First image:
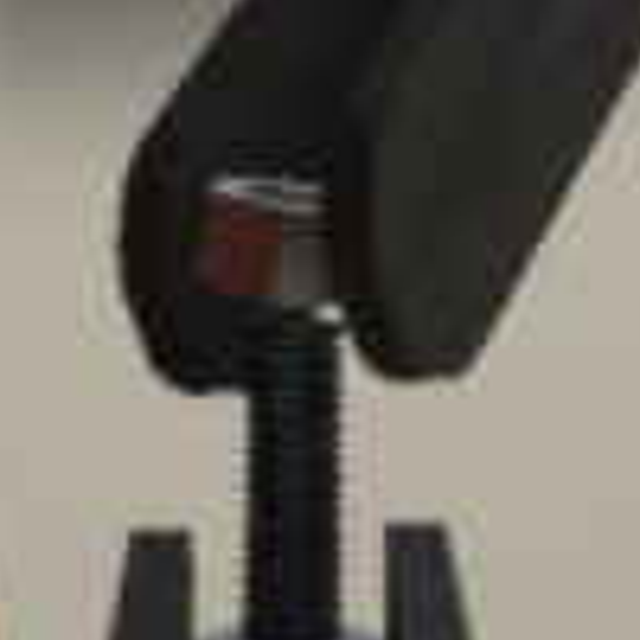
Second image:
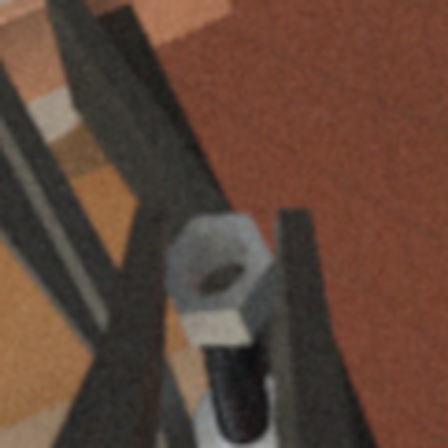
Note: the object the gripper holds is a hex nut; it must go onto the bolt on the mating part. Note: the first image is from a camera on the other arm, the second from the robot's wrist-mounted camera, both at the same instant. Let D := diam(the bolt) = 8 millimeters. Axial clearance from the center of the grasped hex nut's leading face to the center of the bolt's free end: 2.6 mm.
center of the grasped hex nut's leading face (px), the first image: (284,287)
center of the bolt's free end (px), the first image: (295,322)
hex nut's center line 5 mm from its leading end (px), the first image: (294,220)
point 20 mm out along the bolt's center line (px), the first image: (298,54)
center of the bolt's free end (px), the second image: (228,319)
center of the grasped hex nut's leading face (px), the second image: (227,295)
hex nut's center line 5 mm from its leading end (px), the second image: (217,271)
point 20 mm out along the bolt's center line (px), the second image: (211,216)
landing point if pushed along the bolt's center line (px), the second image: (229,308)
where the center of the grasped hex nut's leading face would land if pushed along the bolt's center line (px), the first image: (283,324)
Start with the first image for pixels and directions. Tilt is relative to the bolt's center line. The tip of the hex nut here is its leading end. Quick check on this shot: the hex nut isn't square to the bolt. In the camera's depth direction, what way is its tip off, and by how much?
Away from the camera, 4.3°
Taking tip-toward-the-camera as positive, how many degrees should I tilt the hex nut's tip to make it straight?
4.3 degrees
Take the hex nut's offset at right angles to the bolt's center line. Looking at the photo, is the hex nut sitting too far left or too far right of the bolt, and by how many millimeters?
Too far left, 0.8 mm
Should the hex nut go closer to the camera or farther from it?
Farther
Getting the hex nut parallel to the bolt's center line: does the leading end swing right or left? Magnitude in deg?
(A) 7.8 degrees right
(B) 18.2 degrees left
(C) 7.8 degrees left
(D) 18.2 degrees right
A
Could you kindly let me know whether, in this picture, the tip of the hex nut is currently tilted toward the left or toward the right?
The tip is tilted toward the left.
